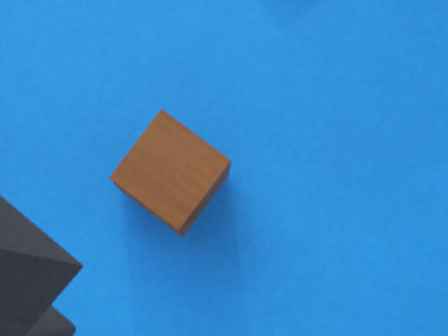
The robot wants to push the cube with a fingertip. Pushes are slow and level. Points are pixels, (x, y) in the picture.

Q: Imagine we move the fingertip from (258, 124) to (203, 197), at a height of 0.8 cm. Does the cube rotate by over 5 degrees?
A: Yes.
